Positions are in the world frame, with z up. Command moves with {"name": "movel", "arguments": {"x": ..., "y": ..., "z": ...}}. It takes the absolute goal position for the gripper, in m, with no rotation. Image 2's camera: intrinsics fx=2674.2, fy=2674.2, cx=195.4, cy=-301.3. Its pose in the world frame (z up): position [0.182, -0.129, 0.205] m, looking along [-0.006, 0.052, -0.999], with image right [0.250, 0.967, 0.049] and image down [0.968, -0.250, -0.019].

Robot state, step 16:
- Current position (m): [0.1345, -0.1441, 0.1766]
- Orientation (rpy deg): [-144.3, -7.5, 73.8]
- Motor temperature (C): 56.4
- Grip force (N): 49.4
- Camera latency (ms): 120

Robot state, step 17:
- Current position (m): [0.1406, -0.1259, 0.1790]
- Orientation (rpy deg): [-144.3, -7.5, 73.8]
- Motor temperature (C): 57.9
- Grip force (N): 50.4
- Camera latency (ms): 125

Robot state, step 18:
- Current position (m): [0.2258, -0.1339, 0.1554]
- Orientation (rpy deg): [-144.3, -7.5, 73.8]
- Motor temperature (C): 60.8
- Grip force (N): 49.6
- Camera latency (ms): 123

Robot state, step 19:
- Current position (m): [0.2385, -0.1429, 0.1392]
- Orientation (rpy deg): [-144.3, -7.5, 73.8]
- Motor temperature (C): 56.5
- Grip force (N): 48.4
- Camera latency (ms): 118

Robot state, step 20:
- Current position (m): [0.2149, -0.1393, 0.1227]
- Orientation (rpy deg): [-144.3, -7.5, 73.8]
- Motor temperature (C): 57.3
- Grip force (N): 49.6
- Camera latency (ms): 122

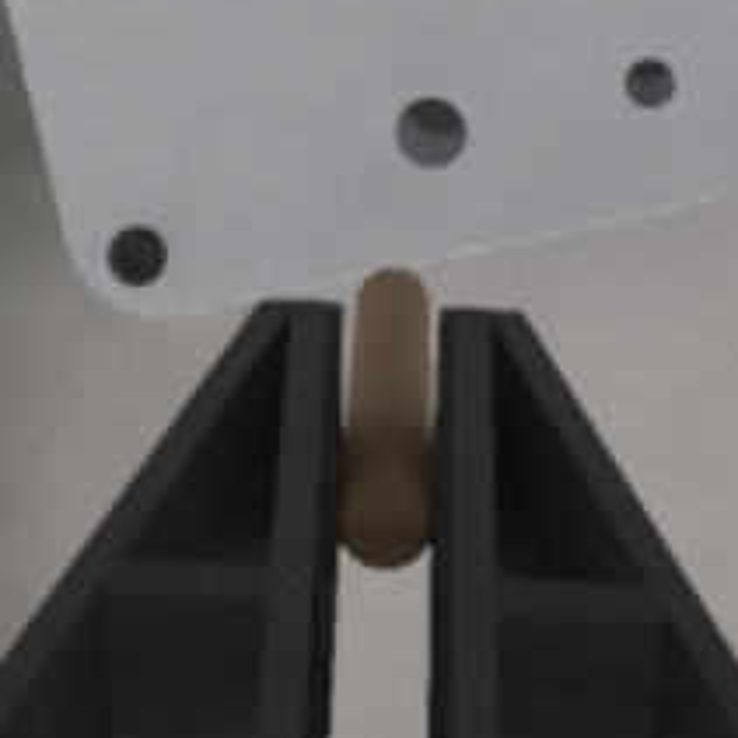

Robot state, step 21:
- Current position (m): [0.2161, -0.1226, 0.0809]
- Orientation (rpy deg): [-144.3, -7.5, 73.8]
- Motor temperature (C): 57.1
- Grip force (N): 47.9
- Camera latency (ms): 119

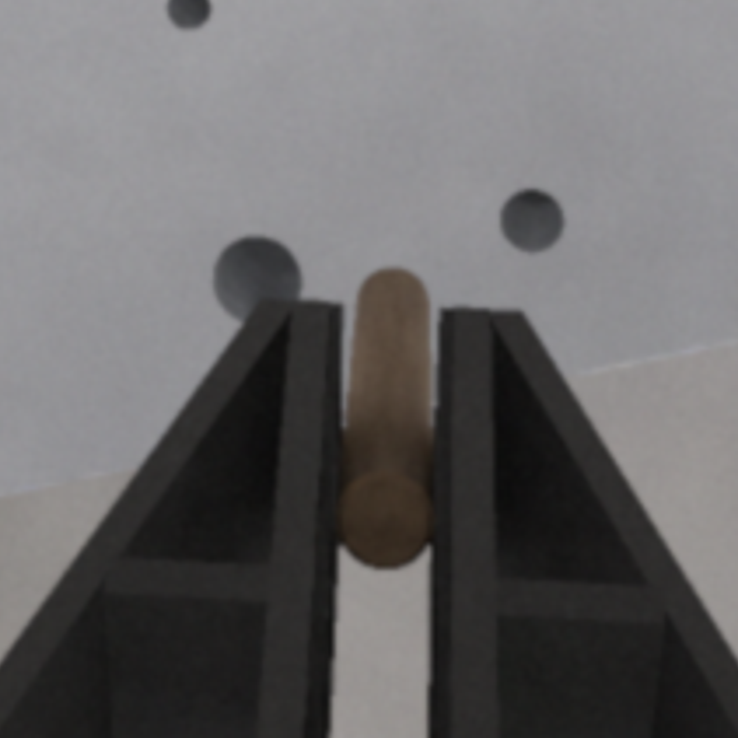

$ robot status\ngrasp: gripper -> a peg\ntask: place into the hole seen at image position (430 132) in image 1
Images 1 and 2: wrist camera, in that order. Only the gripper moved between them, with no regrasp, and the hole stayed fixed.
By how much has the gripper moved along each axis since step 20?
[0.0012, 0.0167, -0.0418]

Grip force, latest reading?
47.9 N
